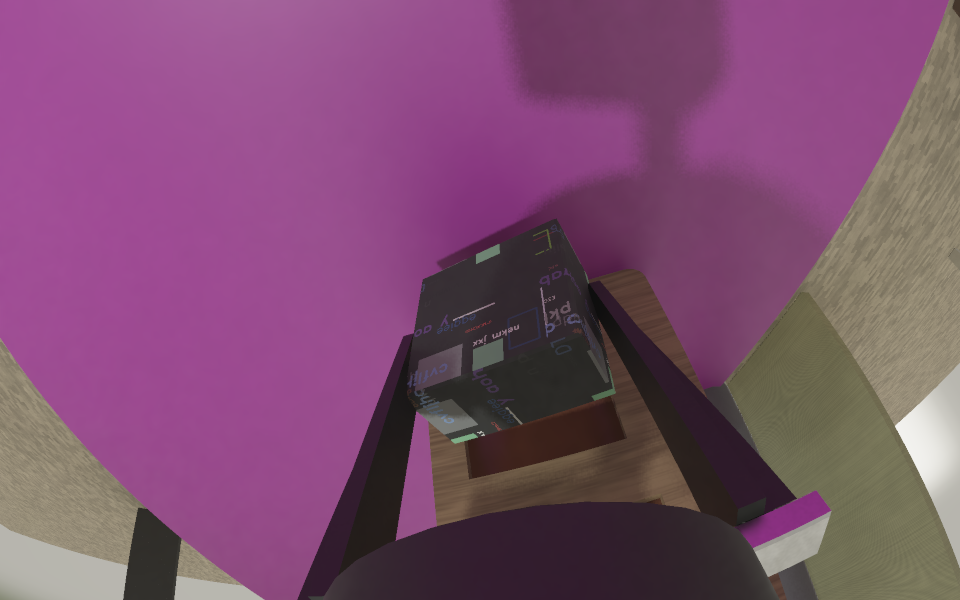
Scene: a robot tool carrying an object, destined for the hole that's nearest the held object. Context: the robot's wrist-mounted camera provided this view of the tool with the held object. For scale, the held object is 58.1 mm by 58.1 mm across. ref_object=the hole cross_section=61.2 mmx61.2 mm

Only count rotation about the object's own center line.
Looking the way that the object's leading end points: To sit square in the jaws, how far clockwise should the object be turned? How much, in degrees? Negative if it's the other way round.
-7

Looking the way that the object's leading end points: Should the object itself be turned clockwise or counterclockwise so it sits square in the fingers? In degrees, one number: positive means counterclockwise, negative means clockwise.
7

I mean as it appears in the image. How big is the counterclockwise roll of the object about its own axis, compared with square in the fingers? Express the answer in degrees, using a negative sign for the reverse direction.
-7
